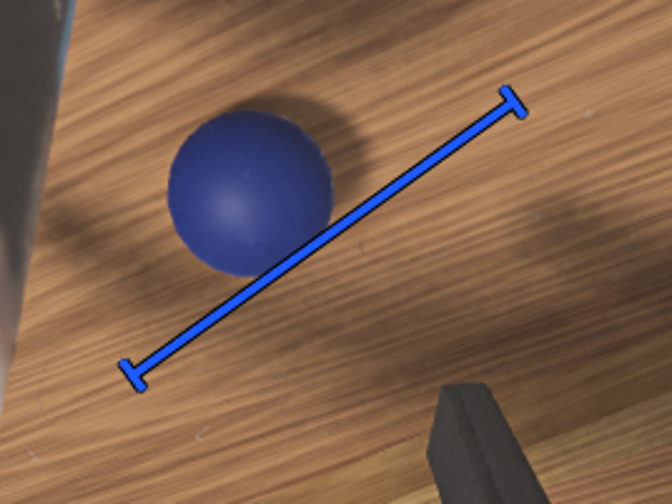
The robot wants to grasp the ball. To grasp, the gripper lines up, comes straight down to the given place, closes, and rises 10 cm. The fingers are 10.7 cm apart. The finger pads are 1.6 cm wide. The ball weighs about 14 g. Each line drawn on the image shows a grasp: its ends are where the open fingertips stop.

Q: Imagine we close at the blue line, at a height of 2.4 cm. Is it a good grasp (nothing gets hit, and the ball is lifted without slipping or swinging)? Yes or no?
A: No
